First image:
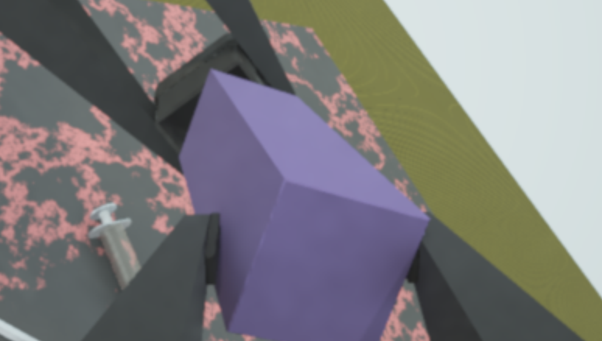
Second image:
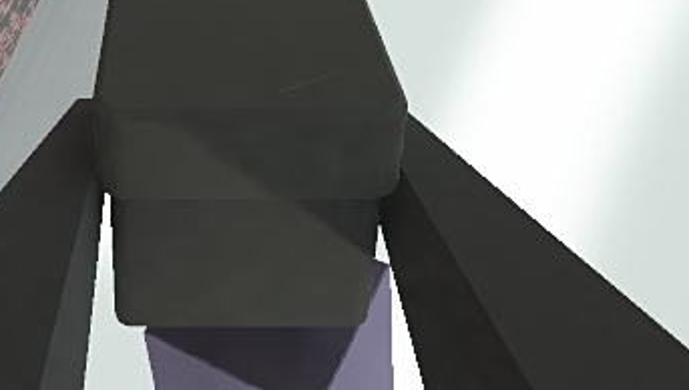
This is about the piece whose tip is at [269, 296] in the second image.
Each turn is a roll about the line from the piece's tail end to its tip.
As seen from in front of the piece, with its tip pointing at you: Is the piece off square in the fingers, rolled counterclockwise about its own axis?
Yes
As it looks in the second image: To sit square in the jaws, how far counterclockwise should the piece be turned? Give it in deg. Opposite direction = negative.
-21
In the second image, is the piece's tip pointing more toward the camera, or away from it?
Toward
